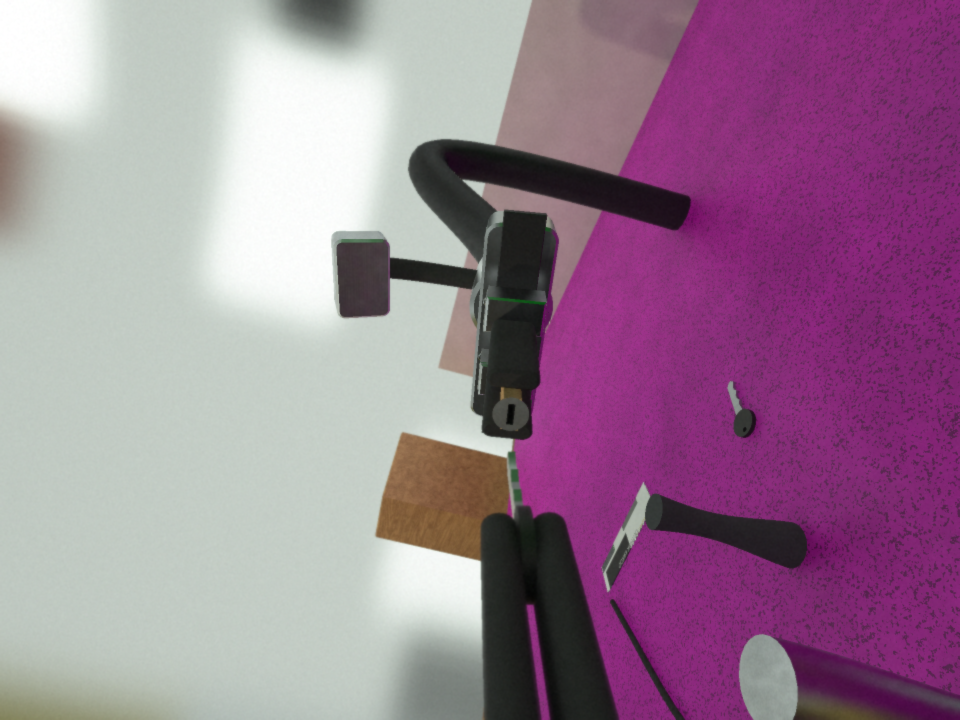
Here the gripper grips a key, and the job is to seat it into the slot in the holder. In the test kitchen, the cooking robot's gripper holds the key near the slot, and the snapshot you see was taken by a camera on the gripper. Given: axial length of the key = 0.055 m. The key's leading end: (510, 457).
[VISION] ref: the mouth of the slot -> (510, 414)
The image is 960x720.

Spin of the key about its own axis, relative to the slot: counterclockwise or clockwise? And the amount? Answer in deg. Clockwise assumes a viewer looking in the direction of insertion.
counterclockwise, 5°
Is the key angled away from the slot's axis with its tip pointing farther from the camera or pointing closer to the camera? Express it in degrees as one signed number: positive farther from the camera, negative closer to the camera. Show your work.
If it were straight, the key would be seen about 31° from end-on
It's seen about 32° from end-on
Its tail end leans 32 - 31 = 1° farther from the camera, so its tip points closer to the camera
So: -1
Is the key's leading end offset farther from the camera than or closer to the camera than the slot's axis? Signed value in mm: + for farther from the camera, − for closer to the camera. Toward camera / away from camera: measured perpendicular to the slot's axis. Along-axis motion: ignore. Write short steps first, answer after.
Tip at (510, 457), slot at (510, 414)
Gap along the axis ≈ 38.3 mm
Pushed straight in, it lands at (509, 407)
Its miss has a component of 7.2 px closer to the camera
Scale that way ≈ 2.27 px/mm
Offset = 7.2 / 2.27 = 3.2 mm
So: -3.2
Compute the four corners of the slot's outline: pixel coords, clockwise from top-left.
(508, 403), (515, 404), (513, 424), (505, 424)
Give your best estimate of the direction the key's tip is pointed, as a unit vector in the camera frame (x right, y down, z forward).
[-0.02, -0.35, 0.94]
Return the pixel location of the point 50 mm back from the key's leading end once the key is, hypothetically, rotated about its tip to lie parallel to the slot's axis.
(512, 569)
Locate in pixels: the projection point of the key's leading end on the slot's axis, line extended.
(511, 465)
